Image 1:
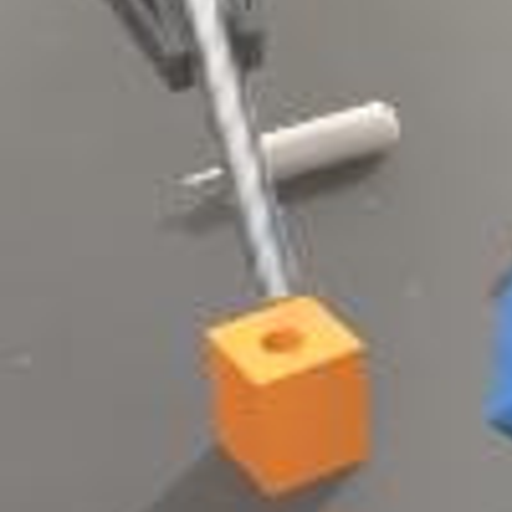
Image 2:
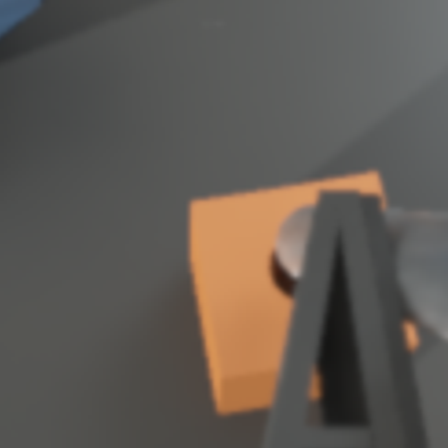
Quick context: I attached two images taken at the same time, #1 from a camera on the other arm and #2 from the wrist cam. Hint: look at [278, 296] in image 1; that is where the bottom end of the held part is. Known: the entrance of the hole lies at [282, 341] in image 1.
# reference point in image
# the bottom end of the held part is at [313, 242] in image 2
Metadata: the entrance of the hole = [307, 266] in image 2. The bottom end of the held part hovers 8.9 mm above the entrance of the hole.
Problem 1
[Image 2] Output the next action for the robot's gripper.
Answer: Swing the held part's back end 10 deg left and 17 deg away from the camera, pivoting on its bottom. Then push it straight in.
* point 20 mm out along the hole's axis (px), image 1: [274, 238]
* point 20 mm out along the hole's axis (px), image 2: [323, 206]
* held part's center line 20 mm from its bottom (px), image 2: [357, 252]
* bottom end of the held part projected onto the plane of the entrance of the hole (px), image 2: [307, 266]
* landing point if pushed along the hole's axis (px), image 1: [282, 341]
